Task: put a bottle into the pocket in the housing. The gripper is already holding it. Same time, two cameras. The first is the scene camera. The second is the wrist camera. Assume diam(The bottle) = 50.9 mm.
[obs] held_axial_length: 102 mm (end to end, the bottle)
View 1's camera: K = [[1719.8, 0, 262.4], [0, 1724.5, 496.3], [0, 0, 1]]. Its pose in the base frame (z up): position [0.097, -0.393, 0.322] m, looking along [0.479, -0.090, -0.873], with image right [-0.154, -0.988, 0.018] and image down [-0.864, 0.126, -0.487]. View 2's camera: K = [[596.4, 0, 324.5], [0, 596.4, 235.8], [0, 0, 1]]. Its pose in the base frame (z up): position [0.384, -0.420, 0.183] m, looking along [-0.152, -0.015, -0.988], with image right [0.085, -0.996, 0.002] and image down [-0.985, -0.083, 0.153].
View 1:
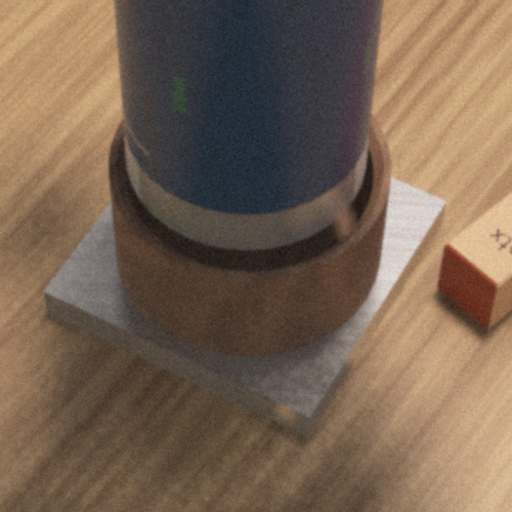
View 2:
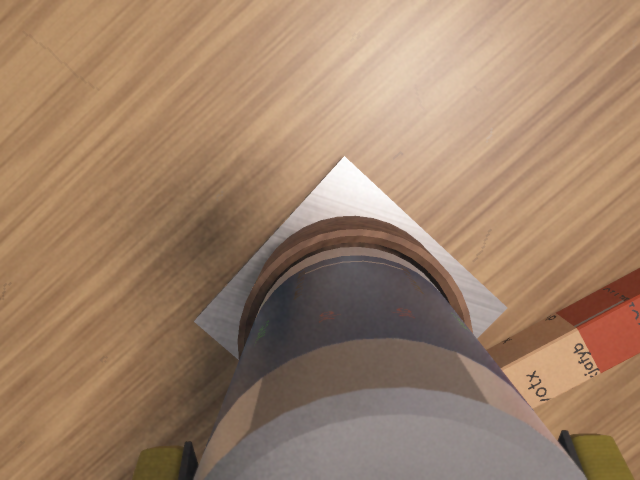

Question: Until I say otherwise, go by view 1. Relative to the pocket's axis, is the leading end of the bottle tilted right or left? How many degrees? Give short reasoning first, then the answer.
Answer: Leading end at (246, 159)
30 mm back along its center line: (247, 59)
If it were straight, that would be at (247, 59)
The difference has a component of 0.2 px right
At about 5.06 px/mm, that's 0.2 / 5.06 = 0.0 mm
Its rear end leans asin(0.0 / 30) = 0° that way
Answer: 0°
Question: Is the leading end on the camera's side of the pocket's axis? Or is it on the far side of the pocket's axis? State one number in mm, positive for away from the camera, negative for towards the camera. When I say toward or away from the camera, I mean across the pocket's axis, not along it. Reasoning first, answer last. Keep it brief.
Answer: View 1: leading end at (246, 159), pocket at (250, 164)
View 2: leading end at (352, 343), pocket at (355, 345)
Let g be the gap along the axis, d the offset away from view 1's camera, and s the offset to the right in view 1
s ≈ -0.8 mm
In view 1 it looks 1.0 mm out along the axis: 0.64 g + 0.77 d = 1.0
In view 2 it looks -0.6 mm out along the axis: 0.33 g - 0.87 d + 0.37 s = -0.6
Solving: g = 0.8 mm, d = 0.6 mm
Answer: 0.6
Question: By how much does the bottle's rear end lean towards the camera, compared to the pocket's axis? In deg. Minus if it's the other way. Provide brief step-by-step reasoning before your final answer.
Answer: If it were straight, the bottle would be seen about 40° from end-on
It's seen about 40° from end-on
Its rear end leans 40 - 40 = 0°
Answer: 0
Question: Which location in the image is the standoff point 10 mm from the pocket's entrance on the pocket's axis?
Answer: (250, 132)
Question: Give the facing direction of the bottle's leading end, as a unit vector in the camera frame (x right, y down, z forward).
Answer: [-0.02, 0.49, 0.87]
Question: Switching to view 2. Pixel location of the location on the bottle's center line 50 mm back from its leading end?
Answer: (367, 439)
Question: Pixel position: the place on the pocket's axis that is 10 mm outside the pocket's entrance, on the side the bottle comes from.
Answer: (357, 359)
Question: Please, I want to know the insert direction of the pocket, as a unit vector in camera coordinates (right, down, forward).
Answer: [0.00, -0.15, 0.99]
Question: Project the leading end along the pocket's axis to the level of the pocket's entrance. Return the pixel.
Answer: (352, 342)
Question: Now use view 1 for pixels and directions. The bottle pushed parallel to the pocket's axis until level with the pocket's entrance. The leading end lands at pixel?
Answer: (246, 161)
